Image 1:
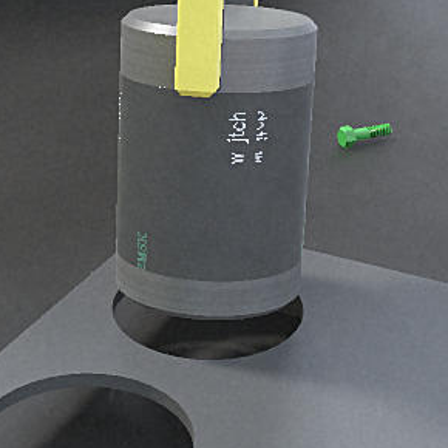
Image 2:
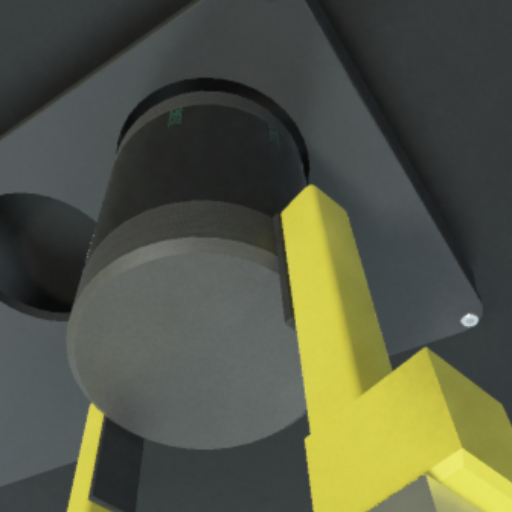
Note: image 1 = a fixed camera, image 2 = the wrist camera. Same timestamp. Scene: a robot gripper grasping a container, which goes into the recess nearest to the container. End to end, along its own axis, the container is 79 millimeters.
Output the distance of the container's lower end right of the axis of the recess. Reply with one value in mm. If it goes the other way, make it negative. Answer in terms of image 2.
-0.2
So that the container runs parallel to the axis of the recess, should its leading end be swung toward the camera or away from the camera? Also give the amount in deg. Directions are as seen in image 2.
9 degrees toward
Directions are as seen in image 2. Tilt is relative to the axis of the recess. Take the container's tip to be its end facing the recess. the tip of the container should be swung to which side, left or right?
right
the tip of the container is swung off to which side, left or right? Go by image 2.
left
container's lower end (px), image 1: [207, 288]
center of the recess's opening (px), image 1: [207, 306]
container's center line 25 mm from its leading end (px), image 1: [210, 206]
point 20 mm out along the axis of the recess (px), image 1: [208, 246]
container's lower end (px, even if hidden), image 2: [208, 182]
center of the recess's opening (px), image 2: [211, 170]
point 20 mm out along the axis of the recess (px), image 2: [202, 210]
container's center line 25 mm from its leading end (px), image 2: [206, 225]
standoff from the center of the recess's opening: 6.3 mm
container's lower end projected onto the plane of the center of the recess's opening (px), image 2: [210, 170]
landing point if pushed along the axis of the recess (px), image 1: [206, 306]
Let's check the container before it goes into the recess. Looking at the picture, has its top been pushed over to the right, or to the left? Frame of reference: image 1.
Right
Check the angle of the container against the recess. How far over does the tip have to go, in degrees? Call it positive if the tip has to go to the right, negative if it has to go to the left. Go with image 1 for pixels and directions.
+2°
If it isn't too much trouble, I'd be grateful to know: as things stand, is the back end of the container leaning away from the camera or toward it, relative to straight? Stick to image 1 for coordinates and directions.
Away
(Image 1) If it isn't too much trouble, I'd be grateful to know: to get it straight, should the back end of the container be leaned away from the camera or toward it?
Toward
